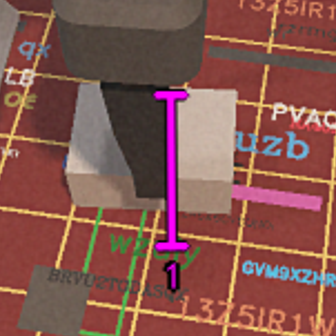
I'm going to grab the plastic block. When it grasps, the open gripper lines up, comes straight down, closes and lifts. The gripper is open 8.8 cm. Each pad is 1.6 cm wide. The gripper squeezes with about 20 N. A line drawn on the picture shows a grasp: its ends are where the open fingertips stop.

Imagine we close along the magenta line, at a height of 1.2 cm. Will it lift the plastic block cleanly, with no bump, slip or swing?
Yes
